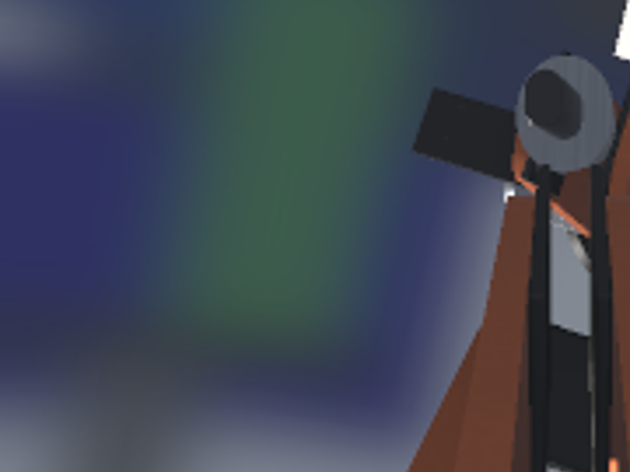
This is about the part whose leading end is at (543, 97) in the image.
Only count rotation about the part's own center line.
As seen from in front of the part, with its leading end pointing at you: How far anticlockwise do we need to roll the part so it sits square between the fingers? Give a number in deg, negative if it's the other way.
-16
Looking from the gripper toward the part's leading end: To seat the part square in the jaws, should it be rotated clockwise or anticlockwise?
anticlockwise
